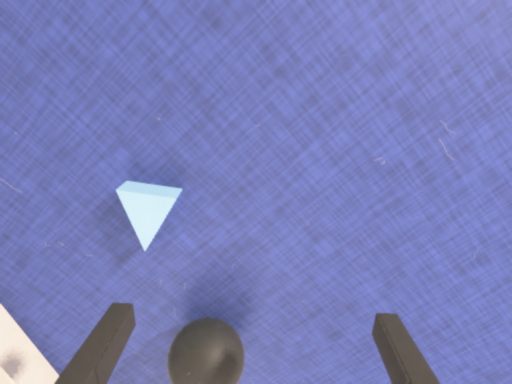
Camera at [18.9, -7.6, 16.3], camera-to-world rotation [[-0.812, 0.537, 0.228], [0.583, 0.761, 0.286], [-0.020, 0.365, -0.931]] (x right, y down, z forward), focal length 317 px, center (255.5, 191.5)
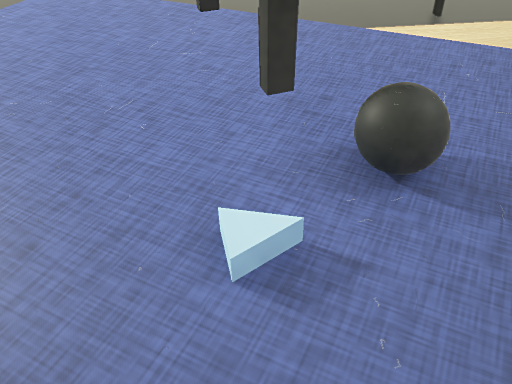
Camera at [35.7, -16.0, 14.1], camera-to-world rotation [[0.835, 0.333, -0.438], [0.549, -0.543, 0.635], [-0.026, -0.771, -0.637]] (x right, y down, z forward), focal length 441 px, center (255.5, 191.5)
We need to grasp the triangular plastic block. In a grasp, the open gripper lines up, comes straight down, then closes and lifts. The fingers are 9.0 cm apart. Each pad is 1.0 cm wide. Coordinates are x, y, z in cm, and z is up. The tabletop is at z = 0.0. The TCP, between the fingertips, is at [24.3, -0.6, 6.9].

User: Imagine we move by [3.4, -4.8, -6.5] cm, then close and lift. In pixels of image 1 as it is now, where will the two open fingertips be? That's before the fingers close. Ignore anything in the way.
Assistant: [73, 199] and [237, 205]

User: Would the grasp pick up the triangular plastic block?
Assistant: Yes

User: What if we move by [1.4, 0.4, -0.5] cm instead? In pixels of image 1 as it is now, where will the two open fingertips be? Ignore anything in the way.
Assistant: [121, 327] and [342, 336]

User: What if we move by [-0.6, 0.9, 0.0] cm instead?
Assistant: [161, 322] and [398, 331]
